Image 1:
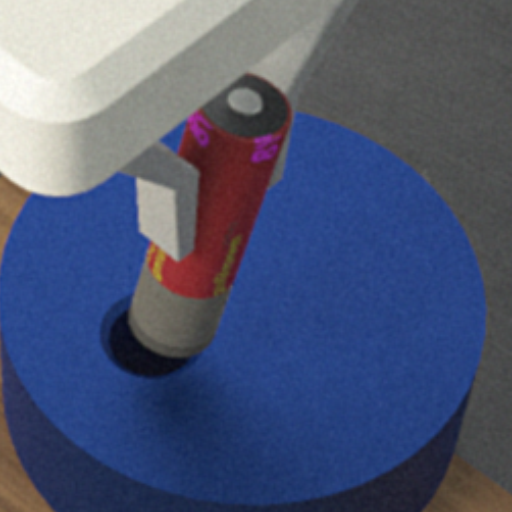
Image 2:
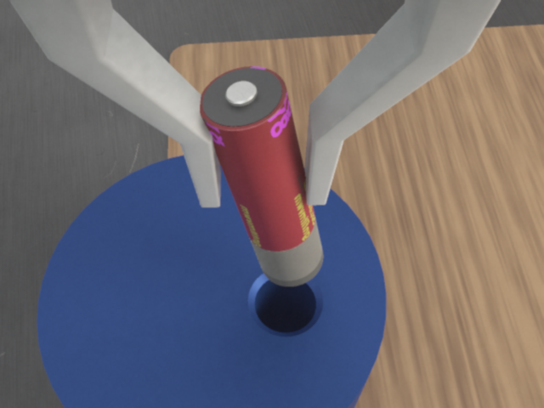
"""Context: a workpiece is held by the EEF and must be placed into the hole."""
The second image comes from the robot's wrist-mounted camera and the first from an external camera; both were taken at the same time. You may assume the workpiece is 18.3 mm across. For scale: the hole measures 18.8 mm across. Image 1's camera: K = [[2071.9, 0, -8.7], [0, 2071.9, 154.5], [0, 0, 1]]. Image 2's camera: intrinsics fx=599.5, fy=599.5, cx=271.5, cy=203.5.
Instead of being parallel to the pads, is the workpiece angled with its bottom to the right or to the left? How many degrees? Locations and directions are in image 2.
10 deg right
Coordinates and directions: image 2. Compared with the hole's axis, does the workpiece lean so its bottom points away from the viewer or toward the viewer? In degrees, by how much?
3 deg toward
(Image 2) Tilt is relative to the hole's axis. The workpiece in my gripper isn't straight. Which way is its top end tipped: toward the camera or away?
Away from the camera.
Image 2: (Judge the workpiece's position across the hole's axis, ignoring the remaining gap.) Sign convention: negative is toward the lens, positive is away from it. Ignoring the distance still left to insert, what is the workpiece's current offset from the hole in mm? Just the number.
7
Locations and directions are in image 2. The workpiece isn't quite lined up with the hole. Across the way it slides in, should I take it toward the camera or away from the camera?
toward
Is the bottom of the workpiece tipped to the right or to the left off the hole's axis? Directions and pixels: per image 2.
Right
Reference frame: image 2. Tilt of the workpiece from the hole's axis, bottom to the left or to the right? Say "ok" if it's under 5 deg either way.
Right
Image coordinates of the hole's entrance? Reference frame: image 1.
[152, 334]
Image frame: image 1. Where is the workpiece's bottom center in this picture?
[172, 322]
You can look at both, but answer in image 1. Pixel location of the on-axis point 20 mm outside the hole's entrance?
[155, 280]
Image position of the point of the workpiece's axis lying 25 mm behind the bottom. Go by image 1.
[197, 244]
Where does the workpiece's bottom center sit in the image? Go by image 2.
[291, 258]
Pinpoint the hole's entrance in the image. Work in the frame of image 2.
[285, 300]
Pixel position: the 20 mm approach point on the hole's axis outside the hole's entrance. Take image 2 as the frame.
[286, 270]
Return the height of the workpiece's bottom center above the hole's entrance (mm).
14
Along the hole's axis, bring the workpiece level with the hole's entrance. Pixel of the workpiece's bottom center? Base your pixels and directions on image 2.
[290, 279]
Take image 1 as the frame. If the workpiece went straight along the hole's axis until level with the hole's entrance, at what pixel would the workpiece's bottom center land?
[169, 359]
